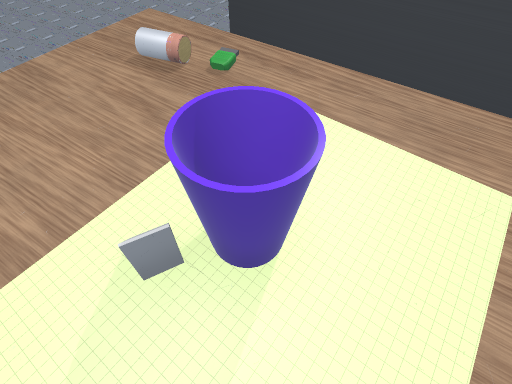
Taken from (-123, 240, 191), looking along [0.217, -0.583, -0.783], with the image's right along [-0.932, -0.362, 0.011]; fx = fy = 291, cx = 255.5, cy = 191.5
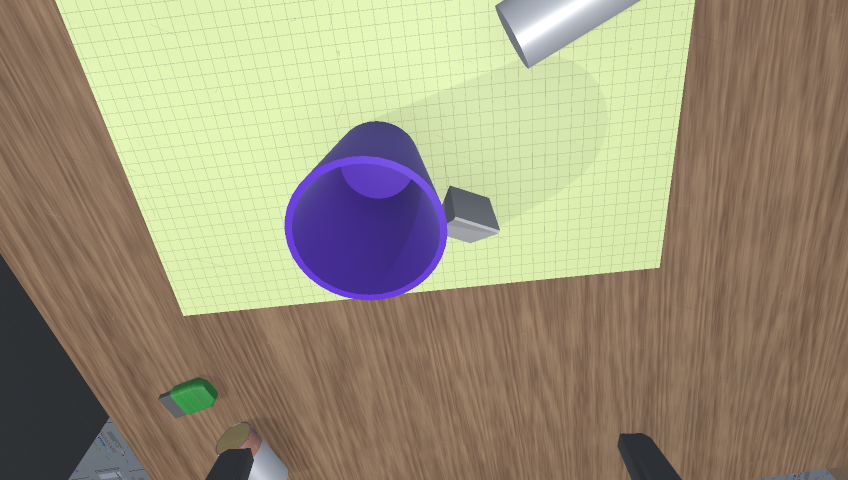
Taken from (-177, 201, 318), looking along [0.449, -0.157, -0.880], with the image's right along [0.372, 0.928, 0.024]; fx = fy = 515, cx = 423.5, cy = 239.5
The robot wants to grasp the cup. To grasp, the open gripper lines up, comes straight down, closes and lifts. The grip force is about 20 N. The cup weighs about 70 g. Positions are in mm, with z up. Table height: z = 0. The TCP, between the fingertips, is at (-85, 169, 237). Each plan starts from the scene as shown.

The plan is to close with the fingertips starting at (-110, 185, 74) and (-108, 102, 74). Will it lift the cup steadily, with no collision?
No

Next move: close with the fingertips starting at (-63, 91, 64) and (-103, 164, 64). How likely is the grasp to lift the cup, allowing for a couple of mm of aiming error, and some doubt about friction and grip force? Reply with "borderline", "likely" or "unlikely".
unlikely

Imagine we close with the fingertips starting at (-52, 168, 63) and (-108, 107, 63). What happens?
It's held firmly, and lifts cleanly.

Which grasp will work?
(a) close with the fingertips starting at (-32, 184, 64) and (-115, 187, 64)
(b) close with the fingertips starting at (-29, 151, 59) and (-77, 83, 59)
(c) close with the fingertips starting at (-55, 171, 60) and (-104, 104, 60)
(c)

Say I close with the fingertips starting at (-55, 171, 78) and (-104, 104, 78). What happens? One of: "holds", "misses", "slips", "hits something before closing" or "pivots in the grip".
holds

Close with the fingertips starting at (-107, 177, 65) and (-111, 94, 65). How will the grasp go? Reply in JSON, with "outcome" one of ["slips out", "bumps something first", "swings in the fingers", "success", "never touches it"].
{"outcome": "slips out"}
